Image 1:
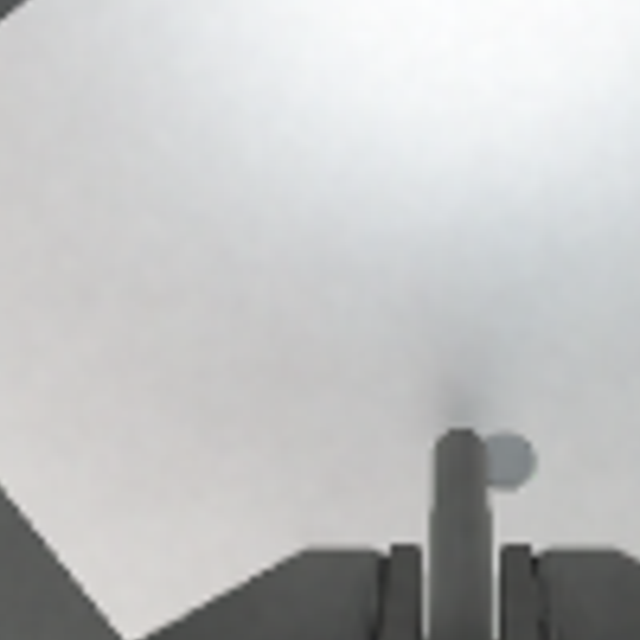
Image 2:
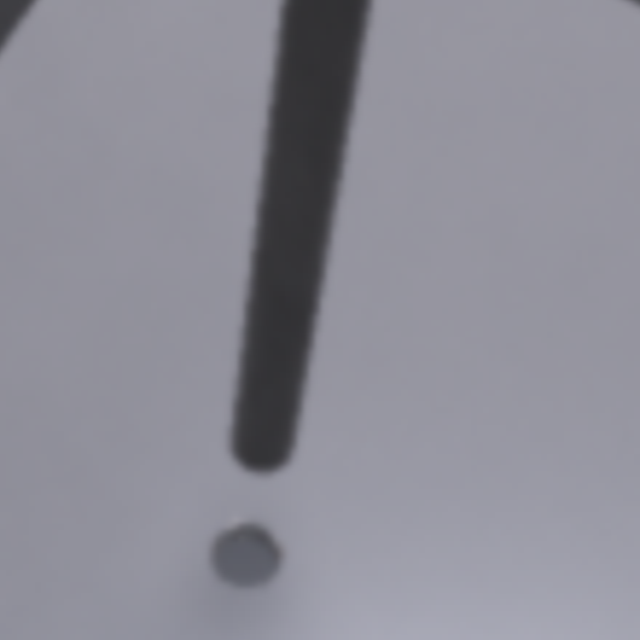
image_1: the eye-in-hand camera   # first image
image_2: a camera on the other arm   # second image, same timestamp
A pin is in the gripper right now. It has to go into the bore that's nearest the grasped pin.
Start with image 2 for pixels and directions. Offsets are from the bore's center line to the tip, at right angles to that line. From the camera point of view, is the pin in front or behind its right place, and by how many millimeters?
Behind, 4.6 mm

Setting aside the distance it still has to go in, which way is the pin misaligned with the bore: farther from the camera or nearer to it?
Farther

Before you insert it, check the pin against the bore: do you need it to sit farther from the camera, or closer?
Closer
